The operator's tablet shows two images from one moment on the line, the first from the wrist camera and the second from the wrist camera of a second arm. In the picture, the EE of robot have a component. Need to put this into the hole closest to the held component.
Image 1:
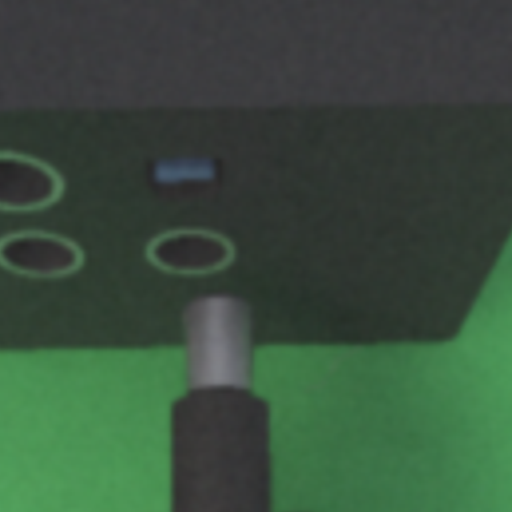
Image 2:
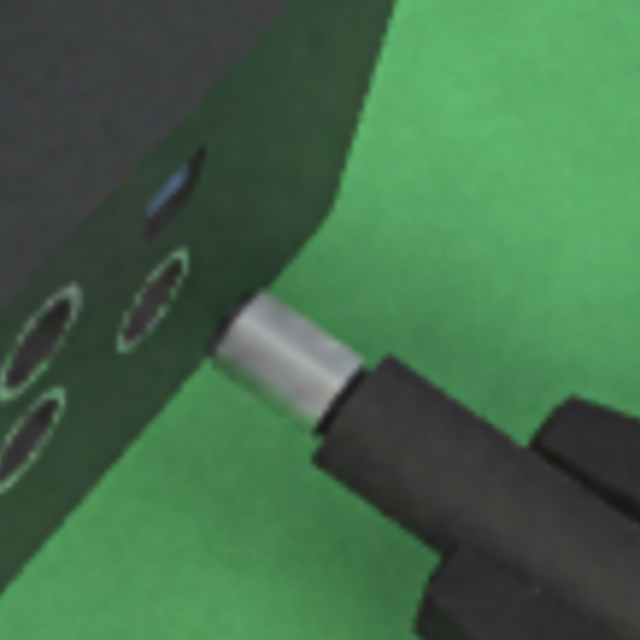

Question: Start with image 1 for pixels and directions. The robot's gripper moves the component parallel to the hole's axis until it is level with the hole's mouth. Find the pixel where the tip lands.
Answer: (217, 256)

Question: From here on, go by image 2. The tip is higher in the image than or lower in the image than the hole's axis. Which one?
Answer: Higher

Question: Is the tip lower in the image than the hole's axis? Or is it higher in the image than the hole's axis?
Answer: Higher

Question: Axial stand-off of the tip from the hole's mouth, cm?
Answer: 0.64 cm

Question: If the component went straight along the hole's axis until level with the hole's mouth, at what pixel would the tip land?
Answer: (172, 284)

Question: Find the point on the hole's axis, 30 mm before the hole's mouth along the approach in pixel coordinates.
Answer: (424, 482)

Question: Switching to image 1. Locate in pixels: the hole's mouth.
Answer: (190, 252)

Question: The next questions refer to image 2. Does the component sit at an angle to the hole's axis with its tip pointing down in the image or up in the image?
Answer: Up

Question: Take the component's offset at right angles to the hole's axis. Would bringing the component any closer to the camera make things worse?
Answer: No

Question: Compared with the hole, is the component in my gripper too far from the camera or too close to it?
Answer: It's too far from the camera.

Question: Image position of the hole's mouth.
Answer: (152, 301)

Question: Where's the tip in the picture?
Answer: (227, 321)

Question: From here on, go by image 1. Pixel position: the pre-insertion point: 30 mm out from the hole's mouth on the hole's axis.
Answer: (192, 476)

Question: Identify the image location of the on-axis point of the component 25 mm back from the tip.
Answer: (221, 492)

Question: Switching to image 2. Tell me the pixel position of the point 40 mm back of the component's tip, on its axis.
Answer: (592, 579)

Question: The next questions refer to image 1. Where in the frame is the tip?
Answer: (218, 301)

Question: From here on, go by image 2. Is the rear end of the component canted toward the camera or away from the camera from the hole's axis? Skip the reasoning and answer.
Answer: Away
